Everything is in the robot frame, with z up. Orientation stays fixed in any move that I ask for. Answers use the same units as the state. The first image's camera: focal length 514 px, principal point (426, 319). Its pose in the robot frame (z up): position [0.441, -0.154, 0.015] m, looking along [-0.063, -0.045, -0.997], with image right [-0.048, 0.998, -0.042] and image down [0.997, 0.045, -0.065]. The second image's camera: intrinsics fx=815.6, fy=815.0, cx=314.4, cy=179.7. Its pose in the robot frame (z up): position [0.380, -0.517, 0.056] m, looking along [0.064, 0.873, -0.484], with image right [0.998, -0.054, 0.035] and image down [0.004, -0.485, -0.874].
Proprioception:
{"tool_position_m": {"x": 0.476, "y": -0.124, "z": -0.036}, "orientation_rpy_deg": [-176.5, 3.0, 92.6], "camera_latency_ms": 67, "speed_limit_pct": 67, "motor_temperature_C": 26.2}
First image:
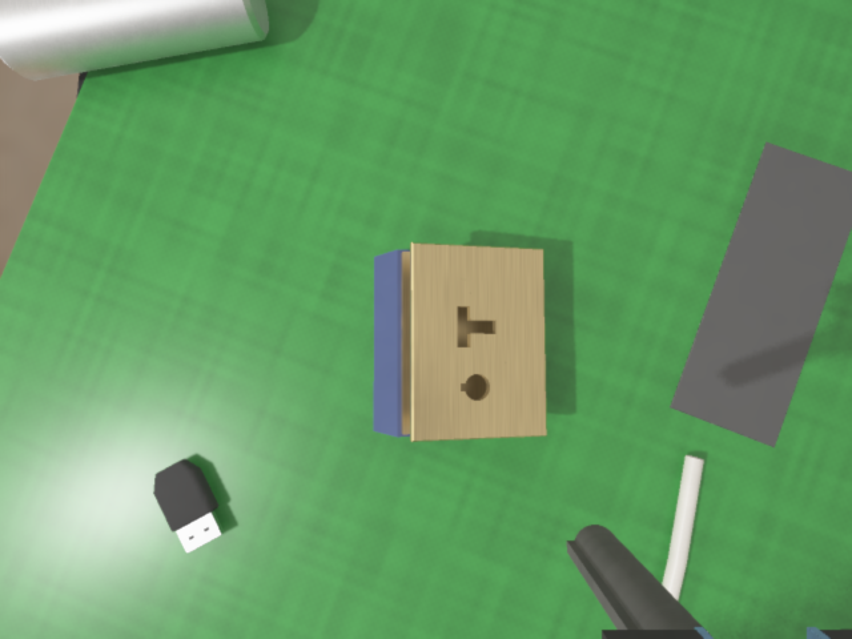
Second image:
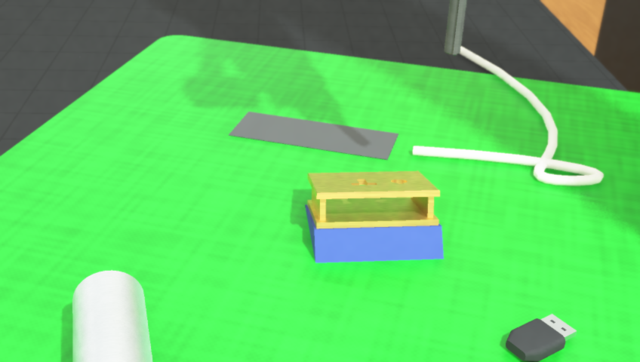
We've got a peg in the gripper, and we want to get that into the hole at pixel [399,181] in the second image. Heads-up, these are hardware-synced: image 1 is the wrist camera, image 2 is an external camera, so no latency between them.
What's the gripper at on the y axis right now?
-0.124

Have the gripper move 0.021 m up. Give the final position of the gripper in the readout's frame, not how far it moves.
{"x": 0.476, "y": -0.124, "z": -0.015}
